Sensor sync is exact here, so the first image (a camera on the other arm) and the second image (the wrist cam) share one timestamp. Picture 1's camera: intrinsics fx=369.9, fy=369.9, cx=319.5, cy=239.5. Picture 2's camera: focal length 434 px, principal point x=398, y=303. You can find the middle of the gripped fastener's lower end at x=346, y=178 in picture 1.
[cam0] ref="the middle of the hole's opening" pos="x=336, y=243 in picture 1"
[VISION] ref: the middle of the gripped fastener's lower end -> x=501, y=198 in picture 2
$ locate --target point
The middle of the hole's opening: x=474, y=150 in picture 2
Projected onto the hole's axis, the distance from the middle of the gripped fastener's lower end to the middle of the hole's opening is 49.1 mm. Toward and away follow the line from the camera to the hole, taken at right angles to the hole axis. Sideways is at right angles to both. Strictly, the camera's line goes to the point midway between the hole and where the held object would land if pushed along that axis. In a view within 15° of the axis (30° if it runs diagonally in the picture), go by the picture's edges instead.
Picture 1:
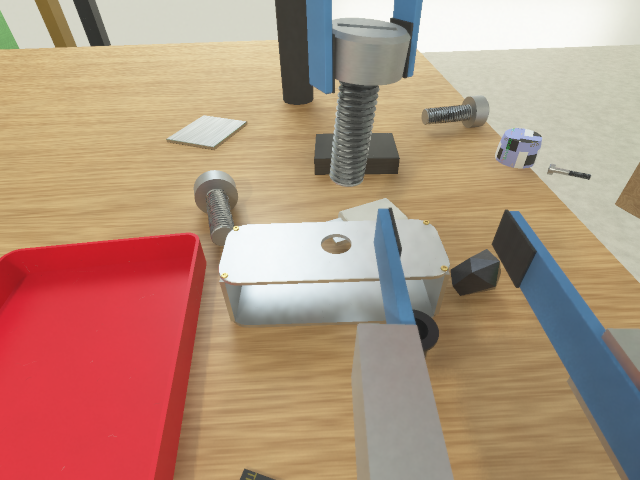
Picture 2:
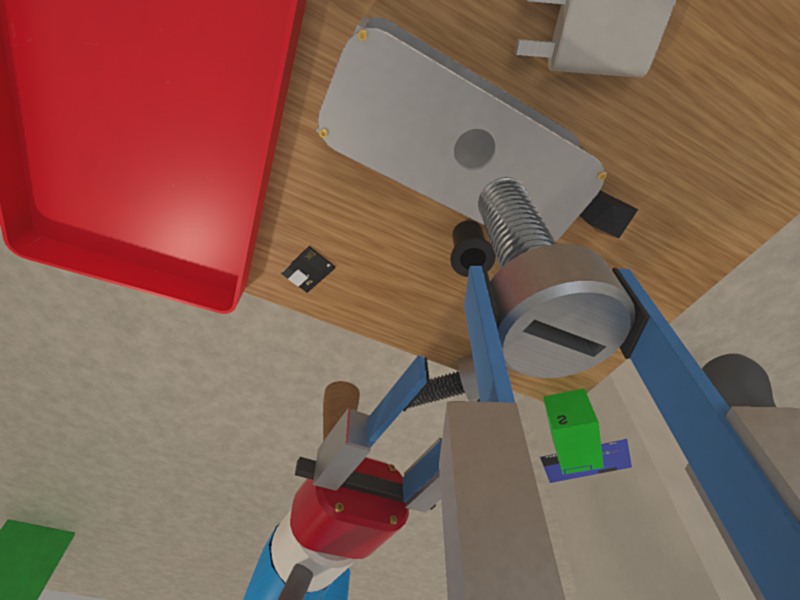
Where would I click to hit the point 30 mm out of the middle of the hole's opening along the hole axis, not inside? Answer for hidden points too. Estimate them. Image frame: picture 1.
x=336, y=205
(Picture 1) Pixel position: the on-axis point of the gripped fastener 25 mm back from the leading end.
x=352, y=137
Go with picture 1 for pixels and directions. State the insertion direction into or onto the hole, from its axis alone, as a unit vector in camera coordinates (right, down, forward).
[0.02, 0.76, 0.64]
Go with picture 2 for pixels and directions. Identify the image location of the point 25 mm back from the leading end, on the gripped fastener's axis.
x=517, y=233
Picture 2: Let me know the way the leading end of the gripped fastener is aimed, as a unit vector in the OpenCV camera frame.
[-0.05, -0.68, 0.73]
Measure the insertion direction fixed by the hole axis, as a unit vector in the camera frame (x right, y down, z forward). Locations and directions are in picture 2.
[0.01, -0.62, 0.78]
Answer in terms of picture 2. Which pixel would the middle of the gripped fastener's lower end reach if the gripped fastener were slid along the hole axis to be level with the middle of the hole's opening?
x=484, y=155
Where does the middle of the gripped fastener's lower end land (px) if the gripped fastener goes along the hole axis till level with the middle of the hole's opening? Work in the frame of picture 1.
x=344, y=243
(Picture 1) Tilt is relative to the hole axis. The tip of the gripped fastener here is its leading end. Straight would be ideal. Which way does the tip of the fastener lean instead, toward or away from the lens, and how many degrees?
Away from the lens, 2°
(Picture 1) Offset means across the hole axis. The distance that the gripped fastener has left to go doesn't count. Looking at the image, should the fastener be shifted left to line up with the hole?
Yes
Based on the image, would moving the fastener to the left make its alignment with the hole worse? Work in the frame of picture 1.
No
